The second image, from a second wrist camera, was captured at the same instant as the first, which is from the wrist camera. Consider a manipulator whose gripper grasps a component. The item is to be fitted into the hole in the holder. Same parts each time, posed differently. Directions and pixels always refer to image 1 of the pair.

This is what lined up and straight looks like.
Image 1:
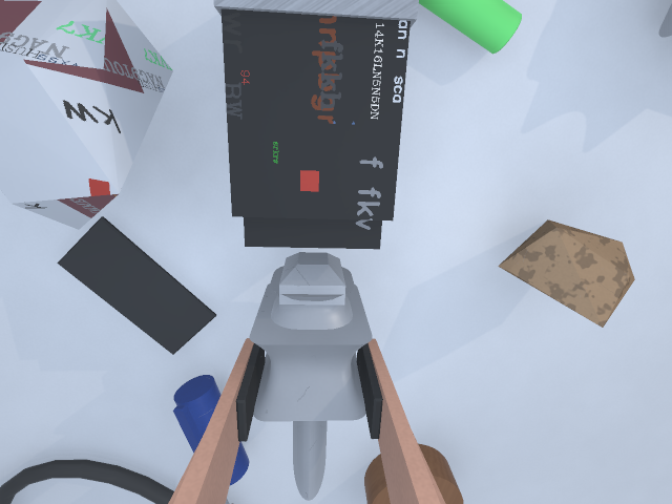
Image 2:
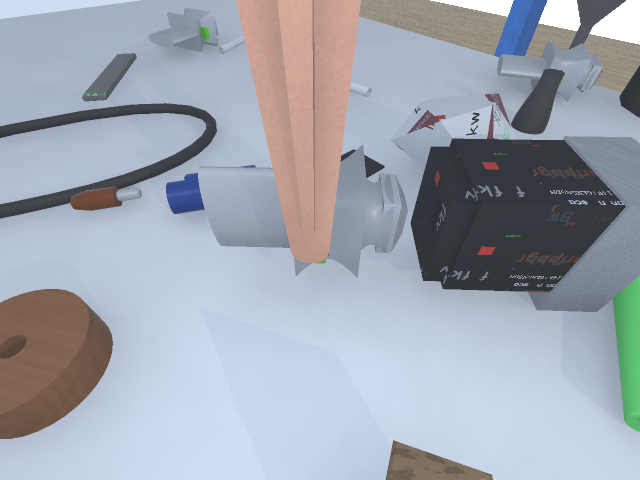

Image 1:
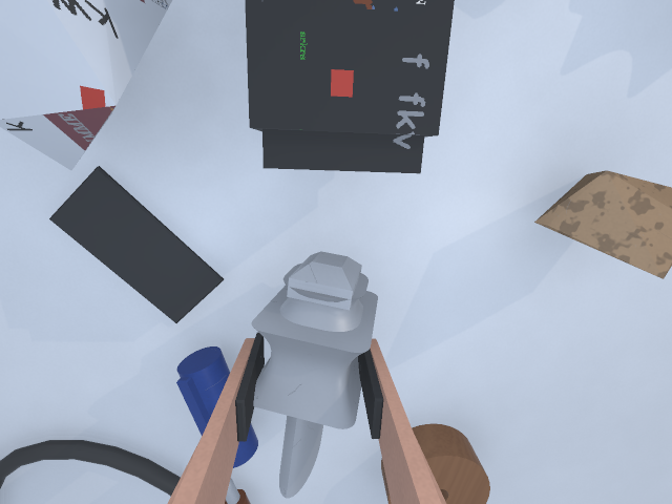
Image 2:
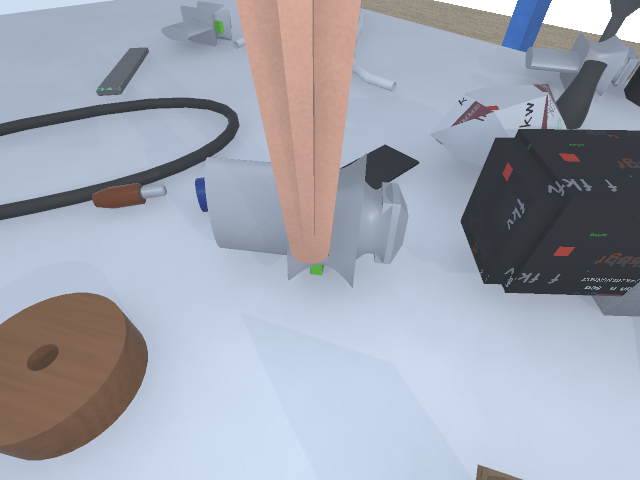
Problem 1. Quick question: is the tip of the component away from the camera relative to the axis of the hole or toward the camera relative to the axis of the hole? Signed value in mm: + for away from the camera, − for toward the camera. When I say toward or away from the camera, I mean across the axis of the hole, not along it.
6.9
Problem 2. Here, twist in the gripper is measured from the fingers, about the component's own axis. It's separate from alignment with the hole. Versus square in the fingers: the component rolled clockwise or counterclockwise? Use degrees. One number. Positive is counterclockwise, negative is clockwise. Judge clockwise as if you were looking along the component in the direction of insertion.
14
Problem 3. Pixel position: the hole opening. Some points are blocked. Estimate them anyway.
(337, 166)
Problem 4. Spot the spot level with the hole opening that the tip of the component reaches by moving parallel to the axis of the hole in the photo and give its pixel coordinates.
(334, 165)

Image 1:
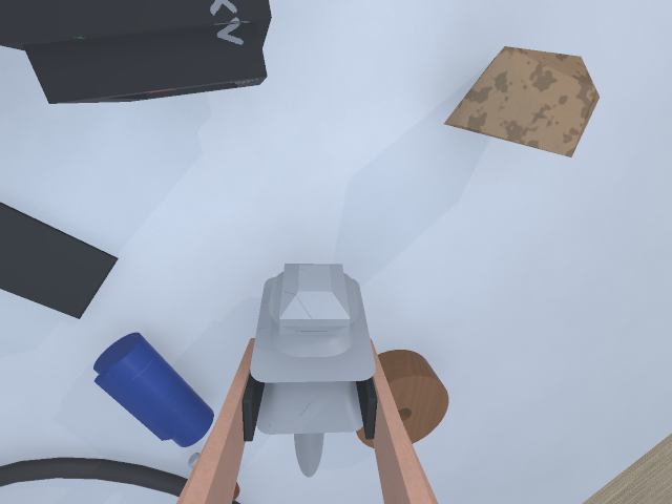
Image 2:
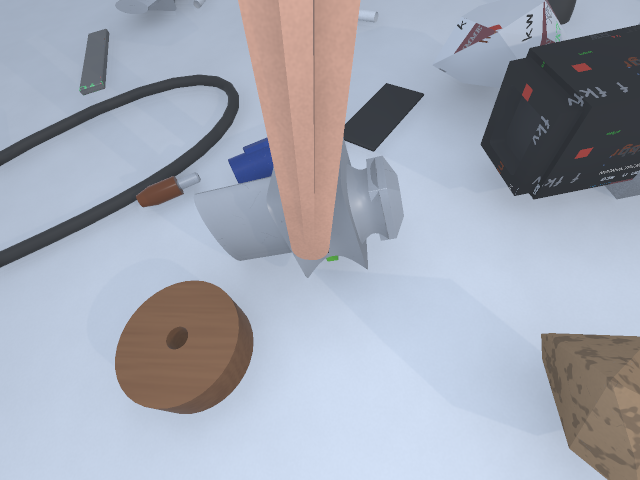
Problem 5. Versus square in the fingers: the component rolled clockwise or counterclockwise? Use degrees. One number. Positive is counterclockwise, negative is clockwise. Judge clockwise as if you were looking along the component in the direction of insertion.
-1
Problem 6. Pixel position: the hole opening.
(184, 91)
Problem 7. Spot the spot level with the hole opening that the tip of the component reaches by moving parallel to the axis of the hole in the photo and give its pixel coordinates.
(280, 79)
